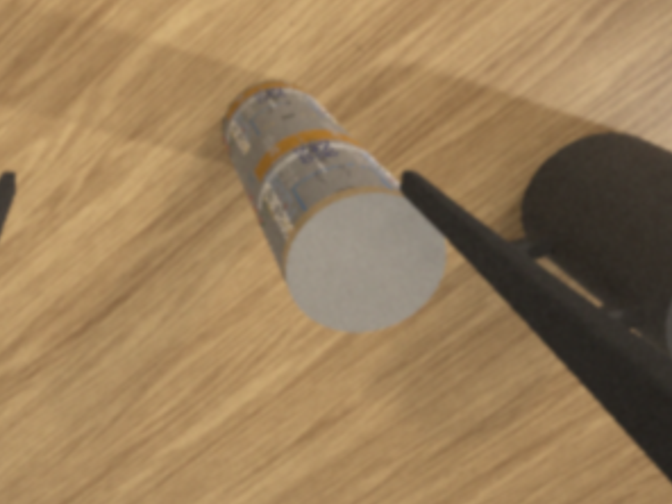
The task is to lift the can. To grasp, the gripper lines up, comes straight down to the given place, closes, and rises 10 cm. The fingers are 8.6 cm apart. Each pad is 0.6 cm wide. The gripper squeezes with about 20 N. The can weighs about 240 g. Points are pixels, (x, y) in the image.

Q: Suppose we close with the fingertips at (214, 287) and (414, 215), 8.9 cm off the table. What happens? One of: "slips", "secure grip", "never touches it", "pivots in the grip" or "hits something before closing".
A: slips
